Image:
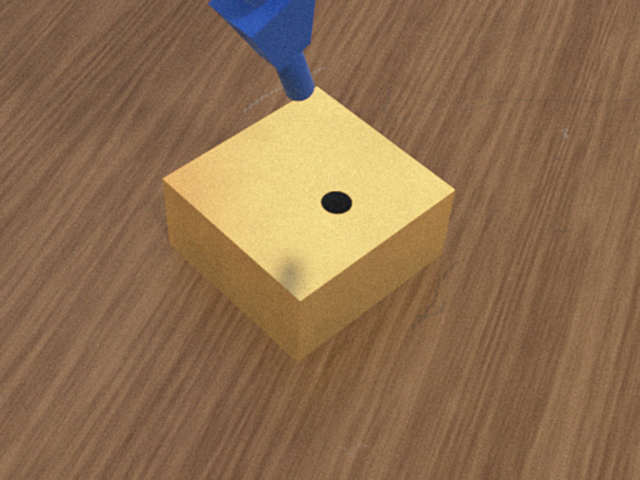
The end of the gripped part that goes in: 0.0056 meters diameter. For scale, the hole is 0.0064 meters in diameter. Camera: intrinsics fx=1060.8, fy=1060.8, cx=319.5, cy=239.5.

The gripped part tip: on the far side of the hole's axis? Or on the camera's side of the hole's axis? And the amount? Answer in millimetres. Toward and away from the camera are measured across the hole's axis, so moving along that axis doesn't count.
4.2 mm to the far side

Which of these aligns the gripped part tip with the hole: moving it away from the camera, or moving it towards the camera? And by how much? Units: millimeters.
4.2 mm towards

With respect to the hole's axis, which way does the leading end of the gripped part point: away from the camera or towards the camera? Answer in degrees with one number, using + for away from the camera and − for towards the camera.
17

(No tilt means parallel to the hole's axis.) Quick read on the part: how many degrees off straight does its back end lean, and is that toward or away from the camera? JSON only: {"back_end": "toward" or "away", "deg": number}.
{"back_end": "toward", "deg": 17}

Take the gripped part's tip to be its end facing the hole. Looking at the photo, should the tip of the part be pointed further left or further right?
It should be pointed further left.

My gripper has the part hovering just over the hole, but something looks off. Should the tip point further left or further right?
Further left.
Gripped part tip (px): (300, 89)
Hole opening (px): (336, 202)
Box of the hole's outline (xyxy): [320, 190, 352, 214]
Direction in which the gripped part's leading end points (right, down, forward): [0.18, 0.40, 0.90]
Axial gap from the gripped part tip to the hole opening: 25.5 mm
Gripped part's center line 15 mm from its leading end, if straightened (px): (302, 23)
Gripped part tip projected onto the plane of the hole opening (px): (296, 184)
